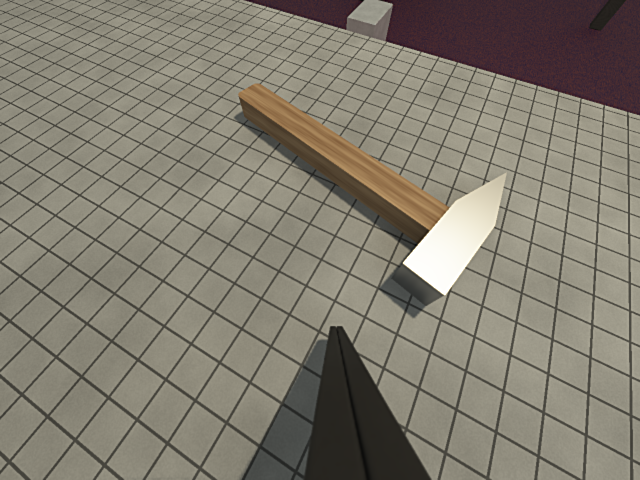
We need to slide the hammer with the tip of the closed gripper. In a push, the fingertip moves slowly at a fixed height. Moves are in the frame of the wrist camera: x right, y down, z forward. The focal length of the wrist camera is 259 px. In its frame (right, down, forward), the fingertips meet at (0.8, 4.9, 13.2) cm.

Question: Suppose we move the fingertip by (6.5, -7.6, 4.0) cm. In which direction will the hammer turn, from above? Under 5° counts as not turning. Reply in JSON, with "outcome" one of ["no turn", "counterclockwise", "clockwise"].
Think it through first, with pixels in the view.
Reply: The push goes from (335, 335) to (430, 198).
In the view, it goes mostly up.
The center of mass is at (435, 228).
The push's line passes left of the center of mass.
Pushing up, left of the center of mass, turns it clockwise.
Answer: {"outcome": "clockwise"}

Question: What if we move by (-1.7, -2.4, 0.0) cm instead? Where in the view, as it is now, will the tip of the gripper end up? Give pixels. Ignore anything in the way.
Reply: (302, 289)

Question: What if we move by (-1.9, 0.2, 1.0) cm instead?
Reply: (301, 332)
